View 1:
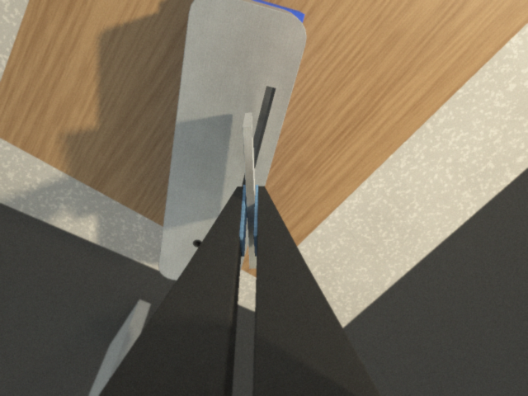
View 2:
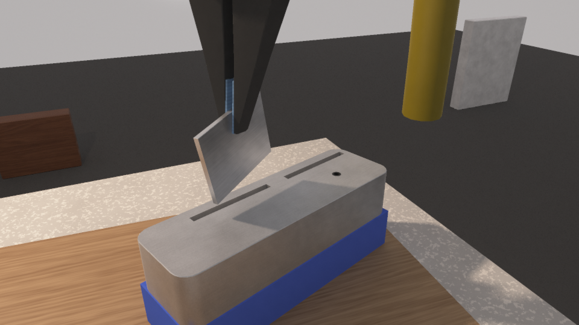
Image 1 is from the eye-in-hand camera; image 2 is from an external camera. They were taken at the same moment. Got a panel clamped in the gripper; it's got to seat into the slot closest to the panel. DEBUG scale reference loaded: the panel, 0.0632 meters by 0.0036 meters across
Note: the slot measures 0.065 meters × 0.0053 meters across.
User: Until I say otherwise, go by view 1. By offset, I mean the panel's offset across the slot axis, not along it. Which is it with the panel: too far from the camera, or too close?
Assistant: Too far from the camera, 10 mm.

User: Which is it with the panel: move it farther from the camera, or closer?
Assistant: Move it closer to the camera, 10 mm.

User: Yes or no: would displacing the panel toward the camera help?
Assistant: Yes

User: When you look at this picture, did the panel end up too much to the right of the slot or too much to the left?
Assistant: left

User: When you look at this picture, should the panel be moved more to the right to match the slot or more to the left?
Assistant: right

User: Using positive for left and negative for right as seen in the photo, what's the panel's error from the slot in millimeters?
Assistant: +3 mm

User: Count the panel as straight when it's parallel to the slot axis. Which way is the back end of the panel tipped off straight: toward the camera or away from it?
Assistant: The back end is tipped toward the camera.

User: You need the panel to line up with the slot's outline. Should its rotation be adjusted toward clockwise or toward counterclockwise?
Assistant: It should be adjusted toward clockwise.

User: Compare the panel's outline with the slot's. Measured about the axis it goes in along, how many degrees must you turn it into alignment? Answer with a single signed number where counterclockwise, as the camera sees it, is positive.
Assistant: -15 degrees

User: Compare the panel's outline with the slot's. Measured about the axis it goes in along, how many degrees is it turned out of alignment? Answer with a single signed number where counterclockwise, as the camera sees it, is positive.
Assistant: +15 degrees
